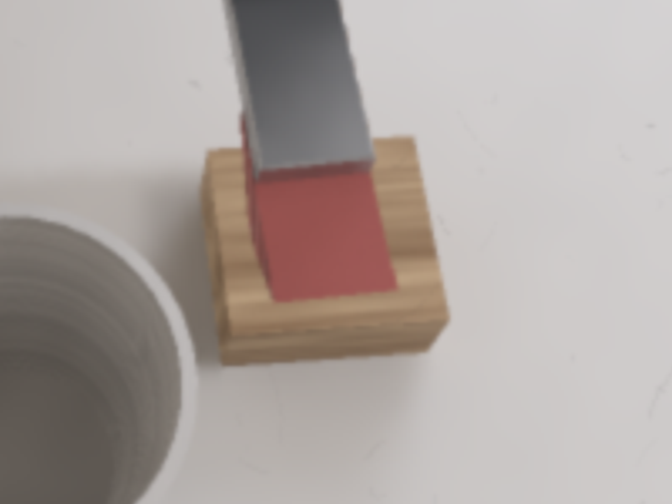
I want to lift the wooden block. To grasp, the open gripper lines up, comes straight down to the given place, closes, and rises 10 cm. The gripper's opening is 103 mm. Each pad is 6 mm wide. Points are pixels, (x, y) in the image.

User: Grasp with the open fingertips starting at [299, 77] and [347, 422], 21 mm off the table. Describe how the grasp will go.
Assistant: It's held firmly, and lifts cleanly.
